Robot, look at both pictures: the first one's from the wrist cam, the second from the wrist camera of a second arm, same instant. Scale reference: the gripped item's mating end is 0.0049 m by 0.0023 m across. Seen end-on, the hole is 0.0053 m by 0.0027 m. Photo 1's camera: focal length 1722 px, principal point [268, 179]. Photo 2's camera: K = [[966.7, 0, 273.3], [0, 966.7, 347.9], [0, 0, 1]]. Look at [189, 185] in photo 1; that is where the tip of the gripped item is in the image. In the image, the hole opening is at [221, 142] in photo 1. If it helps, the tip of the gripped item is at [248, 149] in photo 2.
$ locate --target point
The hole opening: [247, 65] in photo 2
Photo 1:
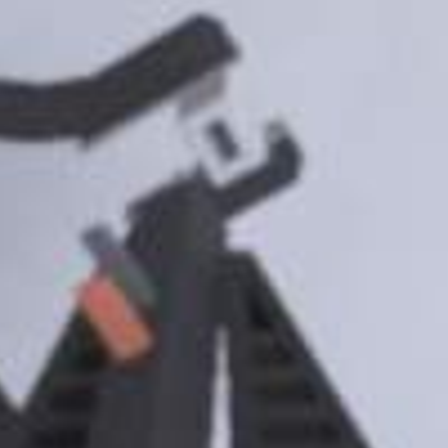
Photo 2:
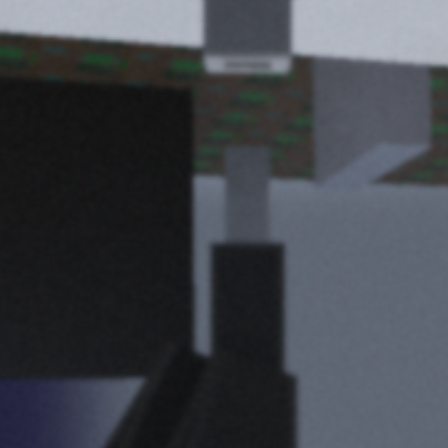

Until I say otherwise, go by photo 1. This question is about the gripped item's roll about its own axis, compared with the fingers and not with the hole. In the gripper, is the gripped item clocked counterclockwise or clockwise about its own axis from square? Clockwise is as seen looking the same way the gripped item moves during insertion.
Counterclockwise
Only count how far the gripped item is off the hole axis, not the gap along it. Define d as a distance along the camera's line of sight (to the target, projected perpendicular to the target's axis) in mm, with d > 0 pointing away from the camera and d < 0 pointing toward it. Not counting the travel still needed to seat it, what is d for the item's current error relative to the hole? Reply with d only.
2.1
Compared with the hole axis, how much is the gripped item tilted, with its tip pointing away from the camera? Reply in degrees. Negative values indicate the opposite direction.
-1
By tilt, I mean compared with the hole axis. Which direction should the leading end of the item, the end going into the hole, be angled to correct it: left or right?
left
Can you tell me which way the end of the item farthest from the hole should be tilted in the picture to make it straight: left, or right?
Right
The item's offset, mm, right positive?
-3.6 mm
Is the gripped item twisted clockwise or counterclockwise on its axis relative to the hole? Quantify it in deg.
2° counterclockwise
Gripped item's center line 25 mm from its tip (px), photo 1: [177, 270]
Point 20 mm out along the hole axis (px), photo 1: [221, 197]
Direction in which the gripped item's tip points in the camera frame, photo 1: [0.01, -0.34, 0.94]
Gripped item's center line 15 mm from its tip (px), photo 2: [248, 288]
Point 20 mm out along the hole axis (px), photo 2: [247, 244]
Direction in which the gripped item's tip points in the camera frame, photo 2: [0.00, -1.00, 0.01]
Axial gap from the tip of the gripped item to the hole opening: 10.1 mm
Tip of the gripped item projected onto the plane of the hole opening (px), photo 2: [248, 55]
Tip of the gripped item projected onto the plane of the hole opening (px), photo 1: [191, 158]
